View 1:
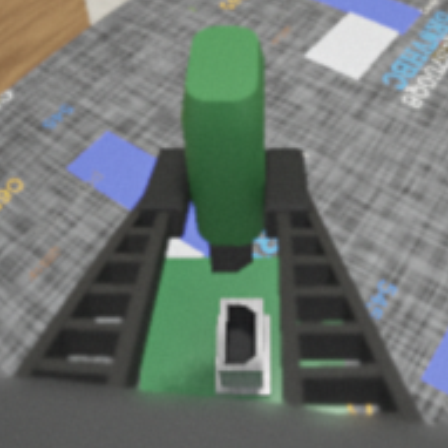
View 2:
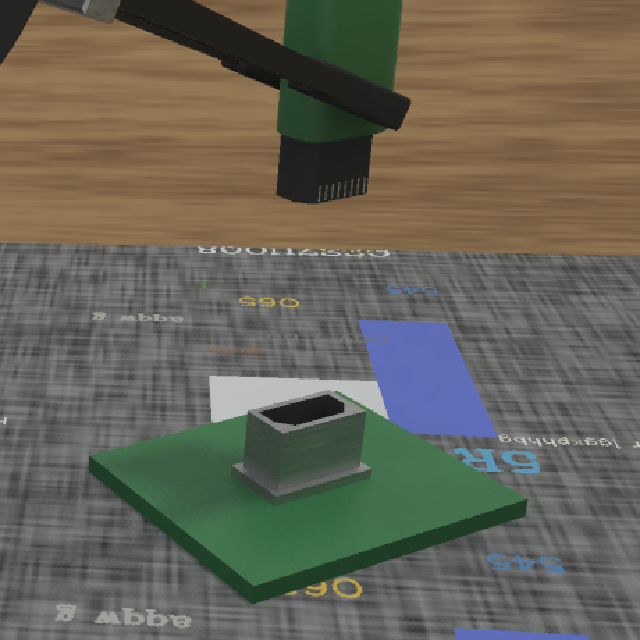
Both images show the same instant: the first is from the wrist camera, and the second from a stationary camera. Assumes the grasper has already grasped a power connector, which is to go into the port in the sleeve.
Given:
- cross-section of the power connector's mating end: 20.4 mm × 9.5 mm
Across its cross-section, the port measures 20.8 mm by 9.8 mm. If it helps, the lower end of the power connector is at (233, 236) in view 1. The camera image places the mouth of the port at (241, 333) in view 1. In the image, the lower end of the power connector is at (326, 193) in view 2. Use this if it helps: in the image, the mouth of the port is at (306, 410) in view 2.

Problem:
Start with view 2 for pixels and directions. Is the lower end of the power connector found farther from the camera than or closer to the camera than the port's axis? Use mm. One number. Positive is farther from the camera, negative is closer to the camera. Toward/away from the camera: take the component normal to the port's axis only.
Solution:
-0.1
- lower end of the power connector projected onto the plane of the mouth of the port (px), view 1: (241, 334)
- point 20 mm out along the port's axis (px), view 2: (313, 333)
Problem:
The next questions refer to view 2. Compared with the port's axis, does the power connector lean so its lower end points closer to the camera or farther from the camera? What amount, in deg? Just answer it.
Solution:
0.0°
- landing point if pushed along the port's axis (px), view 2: (306, 410)
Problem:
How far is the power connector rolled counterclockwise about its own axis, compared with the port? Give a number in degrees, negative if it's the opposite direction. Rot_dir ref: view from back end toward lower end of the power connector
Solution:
0.0
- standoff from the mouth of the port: 53.7 mm
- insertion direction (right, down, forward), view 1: [-0.05, 0.63, 0.77]
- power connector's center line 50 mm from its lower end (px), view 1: (224, 75)
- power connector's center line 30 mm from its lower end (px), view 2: (339, 57)
